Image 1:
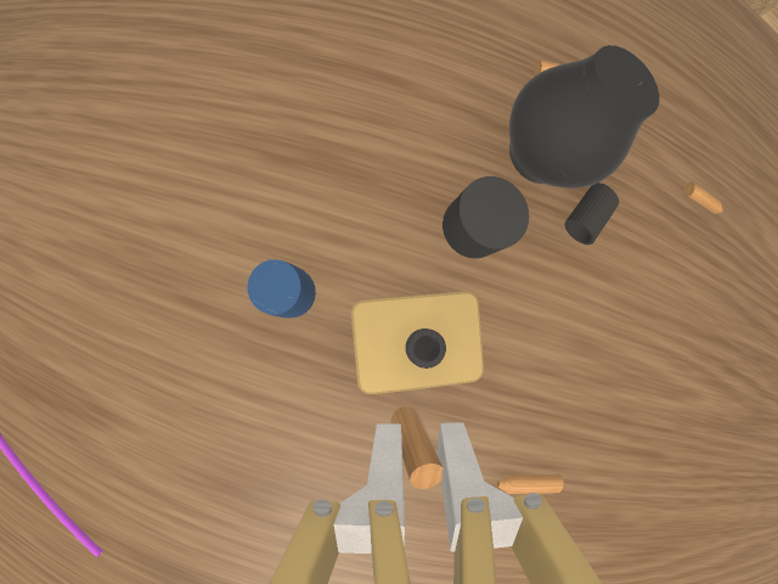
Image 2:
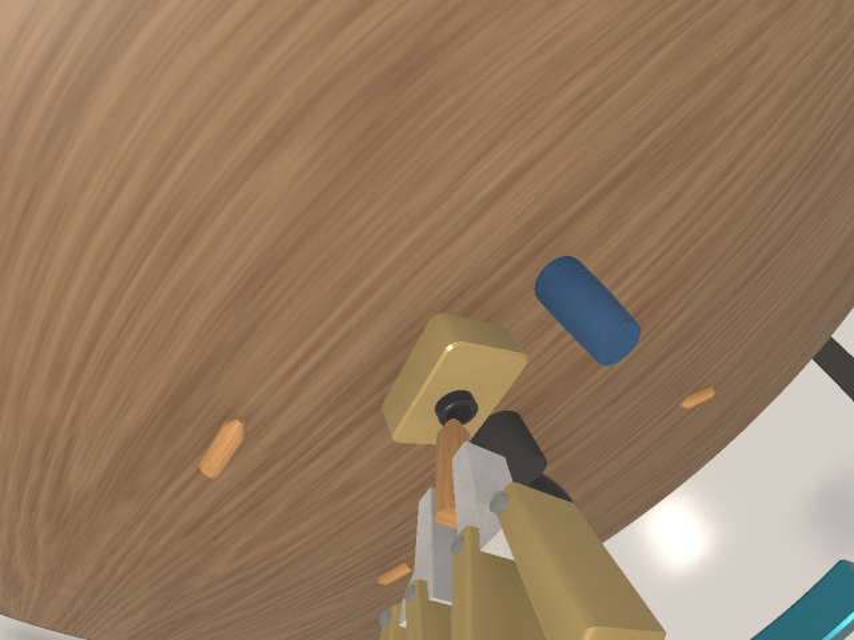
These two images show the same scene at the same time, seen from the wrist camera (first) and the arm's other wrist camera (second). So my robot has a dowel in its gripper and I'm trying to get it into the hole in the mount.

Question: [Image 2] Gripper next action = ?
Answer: Swing the dowel's tail end 17 degrees right and 13 degrees away from the camera, pivoting on its tip. Move the dowel 3 mm right and 25 mm away from the camera. Then guide it straight in.
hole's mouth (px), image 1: (427, 348)
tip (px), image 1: (401, 409)
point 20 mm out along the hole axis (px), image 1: (437, 353)
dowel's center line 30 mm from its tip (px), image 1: (421, 461)
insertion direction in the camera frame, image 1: [-0.10, 0.05, 0.99]
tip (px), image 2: (453, 422)
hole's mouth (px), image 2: (459, 415)
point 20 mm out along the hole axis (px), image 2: (478, 453)
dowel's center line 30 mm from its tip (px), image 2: (454, 496)
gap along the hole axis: 19 mm
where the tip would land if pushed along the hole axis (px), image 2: (434, 383)
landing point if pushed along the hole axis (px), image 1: (395, 398)
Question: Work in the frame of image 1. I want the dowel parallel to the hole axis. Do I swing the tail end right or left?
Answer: left
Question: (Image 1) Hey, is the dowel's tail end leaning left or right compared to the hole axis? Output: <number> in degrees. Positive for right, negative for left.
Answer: +5
